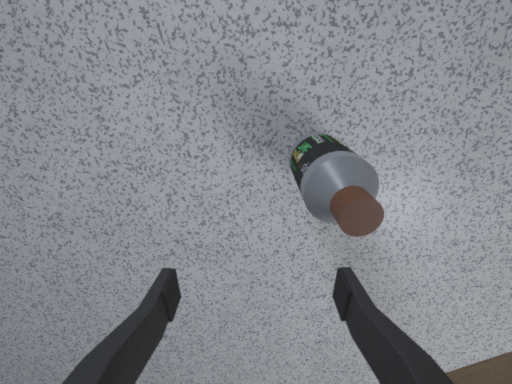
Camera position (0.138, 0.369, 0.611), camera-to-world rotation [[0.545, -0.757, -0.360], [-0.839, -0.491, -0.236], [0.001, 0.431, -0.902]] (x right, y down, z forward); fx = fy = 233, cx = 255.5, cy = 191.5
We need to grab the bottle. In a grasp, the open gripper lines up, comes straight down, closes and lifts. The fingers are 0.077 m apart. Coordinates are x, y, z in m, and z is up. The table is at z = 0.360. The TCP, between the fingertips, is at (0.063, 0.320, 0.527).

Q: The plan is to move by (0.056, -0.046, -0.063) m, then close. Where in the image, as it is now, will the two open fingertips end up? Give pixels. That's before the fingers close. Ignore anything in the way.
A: (299, 189) and (409, 189)

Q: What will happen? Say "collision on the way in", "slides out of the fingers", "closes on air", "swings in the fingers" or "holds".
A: holds

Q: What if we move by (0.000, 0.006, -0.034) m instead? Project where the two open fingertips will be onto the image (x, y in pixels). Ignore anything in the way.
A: (185, 235) and (310, 235)

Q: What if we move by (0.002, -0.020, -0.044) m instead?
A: (225, 242) and (338, 241)
